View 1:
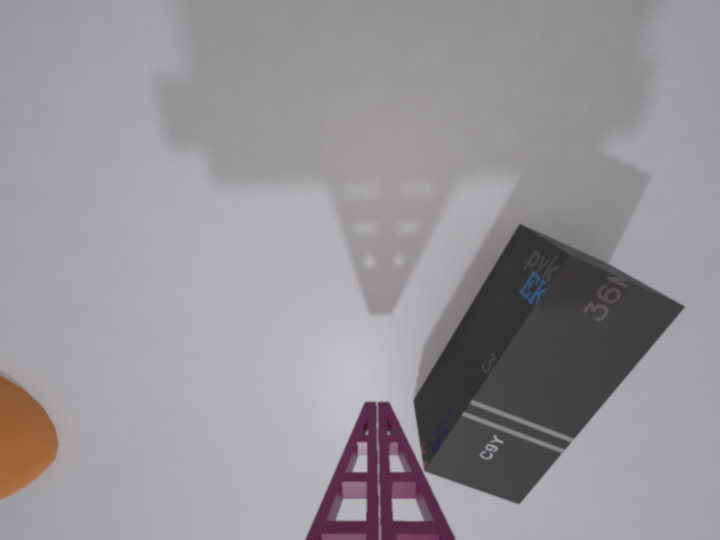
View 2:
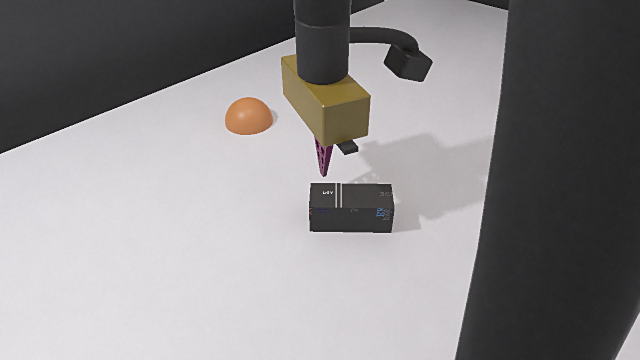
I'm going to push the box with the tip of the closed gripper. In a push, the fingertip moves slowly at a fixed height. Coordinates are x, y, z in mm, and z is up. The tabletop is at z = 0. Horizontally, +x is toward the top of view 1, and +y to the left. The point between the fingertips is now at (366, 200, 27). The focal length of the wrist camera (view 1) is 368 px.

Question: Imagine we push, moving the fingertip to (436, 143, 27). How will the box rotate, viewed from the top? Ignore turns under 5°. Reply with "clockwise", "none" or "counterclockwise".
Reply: none

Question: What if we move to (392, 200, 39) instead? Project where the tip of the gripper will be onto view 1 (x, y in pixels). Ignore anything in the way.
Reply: (379, 360)

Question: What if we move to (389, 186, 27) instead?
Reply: (422, 347)

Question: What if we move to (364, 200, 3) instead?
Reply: (376, 366)

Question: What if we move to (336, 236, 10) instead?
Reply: (287, 432)
